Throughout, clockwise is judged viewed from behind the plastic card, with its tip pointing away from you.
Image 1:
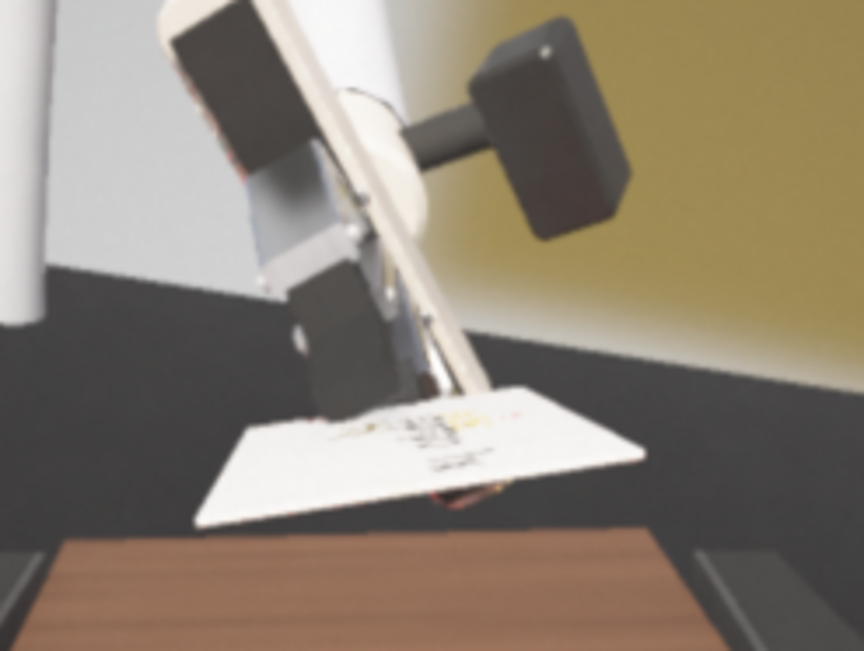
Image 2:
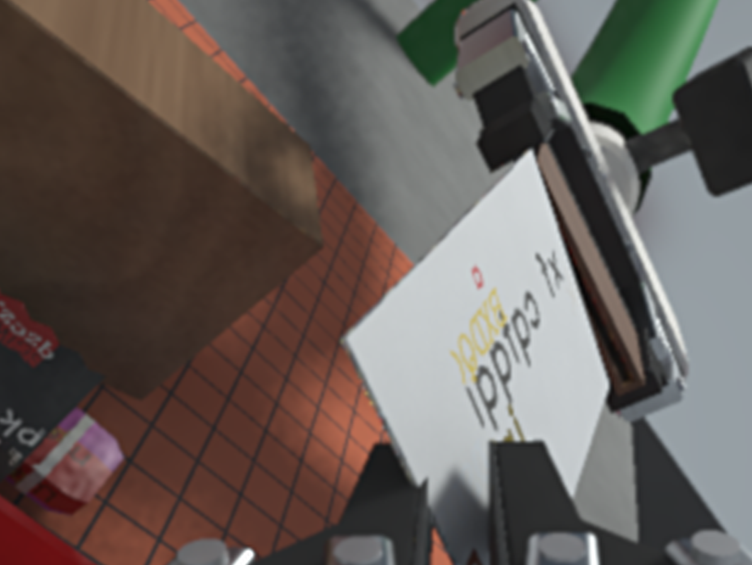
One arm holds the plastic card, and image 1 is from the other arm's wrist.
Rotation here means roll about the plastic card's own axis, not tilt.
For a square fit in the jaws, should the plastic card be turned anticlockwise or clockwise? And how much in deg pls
22.3° clockwise

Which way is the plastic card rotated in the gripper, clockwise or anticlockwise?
anticlockwise
